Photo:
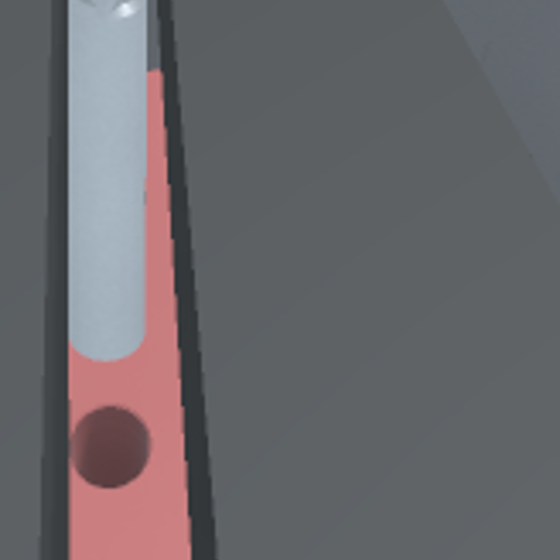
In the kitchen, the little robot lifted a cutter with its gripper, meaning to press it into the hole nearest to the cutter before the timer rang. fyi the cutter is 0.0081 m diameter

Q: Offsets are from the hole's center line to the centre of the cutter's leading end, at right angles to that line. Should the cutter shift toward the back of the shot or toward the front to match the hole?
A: Toward the front

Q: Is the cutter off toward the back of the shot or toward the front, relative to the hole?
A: Toward the back

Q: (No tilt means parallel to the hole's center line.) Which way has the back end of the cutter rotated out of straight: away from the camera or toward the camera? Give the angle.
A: Away from the camera, 13°

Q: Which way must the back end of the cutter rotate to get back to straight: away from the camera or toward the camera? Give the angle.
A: Toward the camera, 13°

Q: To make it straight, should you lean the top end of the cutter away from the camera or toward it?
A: toward

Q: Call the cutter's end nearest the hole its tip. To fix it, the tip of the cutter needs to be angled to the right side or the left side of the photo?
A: It needs to be angled to the right side.
